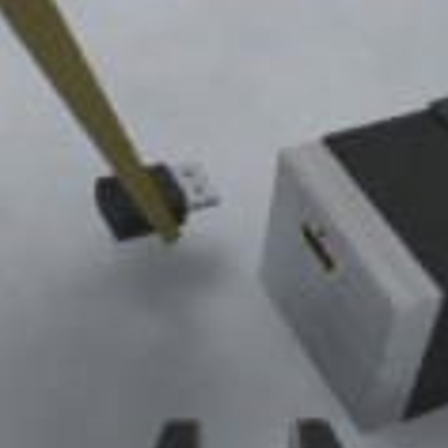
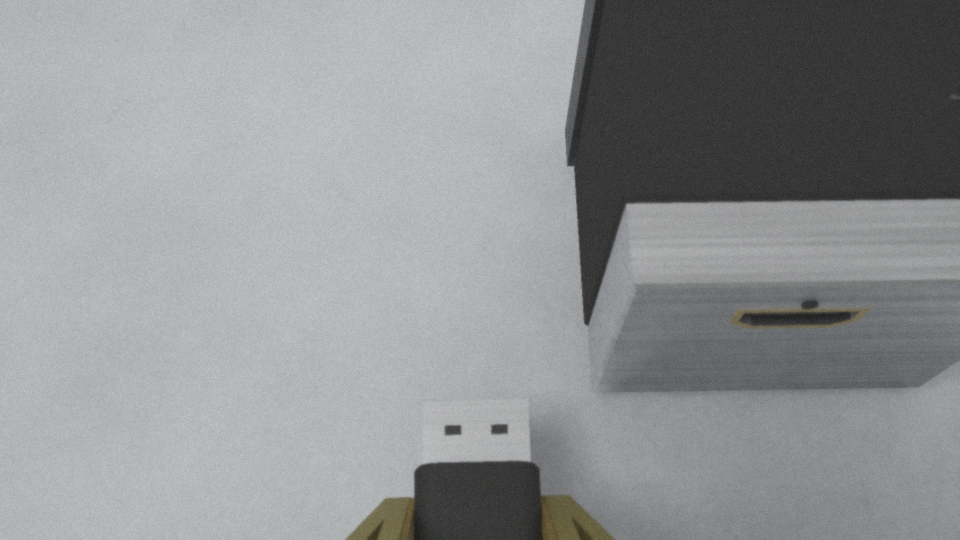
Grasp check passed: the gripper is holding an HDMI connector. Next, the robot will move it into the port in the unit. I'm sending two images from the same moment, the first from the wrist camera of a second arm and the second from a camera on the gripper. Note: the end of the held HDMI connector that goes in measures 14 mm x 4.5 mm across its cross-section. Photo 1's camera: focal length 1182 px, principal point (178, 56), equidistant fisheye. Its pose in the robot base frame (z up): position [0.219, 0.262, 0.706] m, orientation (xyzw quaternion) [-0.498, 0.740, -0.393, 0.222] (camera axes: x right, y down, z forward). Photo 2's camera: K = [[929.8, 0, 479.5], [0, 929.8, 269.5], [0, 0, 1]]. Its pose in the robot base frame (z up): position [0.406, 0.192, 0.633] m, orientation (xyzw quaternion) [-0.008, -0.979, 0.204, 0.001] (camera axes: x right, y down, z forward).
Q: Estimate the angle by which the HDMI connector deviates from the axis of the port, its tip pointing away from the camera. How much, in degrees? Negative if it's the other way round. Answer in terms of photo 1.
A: 0

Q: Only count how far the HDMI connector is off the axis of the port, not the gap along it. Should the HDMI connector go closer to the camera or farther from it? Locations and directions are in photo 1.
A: Closer

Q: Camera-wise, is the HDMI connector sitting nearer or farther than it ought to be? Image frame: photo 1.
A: farther
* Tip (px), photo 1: (208, 184)
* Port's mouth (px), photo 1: (318, 249)
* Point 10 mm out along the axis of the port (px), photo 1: (278, 261)
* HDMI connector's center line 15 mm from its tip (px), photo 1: (152, 199)
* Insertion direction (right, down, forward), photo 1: [0.91, -0.19, 0.36]
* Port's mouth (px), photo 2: (796, 318)
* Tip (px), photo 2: (475, 402)
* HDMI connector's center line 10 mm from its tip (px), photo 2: (477, 476)
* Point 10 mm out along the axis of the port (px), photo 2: (808, 395)
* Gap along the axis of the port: 6.5 mm
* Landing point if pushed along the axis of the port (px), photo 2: (475, 356)
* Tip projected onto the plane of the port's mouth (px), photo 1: (232, 178)
